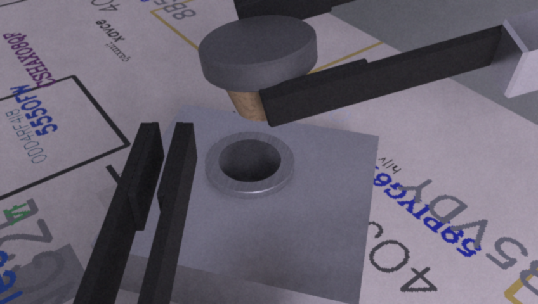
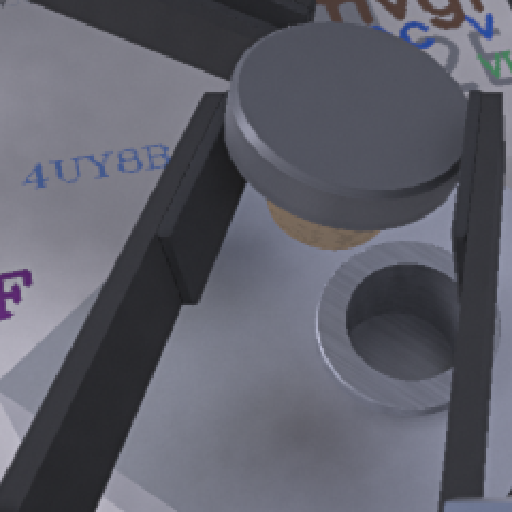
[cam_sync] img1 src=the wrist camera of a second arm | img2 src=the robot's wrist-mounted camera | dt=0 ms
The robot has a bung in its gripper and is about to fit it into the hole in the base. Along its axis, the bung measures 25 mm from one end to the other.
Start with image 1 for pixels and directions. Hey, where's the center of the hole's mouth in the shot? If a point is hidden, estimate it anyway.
[249, 159]
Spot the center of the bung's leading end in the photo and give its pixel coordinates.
[266, 104]
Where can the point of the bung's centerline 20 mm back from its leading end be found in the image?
[258, 51]
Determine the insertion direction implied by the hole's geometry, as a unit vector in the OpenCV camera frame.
[-0.01, 0.74, 0.67]
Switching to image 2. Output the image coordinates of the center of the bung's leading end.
[328, 201]
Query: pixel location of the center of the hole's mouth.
[411, 319]
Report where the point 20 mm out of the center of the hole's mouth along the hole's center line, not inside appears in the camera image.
[425, 272]
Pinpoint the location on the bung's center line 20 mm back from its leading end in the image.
[353, 121]
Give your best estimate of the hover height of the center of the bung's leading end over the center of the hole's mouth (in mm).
43.6 mm
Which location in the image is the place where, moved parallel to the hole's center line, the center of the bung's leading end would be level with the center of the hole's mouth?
[313, 318]
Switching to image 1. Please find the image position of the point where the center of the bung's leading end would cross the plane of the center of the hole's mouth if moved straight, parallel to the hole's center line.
[265, 191]
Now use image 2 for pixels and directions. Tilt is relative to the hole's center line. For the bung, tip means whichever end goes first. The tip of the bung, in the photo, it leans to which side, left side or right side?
left
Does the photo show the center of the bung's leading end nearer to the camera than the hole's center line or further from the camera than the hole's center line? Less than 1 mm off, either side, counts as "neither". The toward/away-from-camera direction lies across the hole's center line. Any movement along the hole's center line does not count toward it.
nearer
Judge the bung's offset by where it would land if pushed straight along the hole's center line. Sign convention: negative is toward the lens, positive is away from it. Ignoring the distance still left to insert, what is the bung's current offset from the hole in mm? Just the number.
-3.7
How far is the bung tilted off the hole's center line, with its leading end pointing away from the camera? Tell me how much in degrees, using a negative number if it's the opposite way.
-7
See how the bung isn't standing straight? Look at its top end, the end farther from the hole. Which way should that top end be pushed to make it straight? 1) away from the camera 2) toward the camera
2
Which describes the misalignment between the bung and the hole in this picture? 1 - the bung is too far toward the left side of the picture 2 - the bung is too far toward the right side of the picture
1
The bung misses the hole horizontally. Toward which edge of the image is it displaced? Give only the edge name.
left
